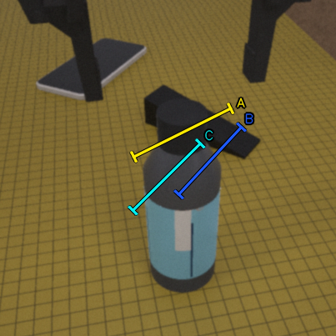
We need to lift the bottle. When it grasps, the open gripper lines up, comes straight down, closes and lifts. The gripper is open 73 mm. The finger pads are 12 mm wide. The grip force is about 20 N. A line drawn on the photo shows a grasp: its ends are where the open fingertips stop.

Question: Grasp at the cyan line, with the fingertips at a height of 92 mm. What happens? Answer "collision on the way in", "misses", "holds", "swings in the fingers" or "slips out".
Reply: holds
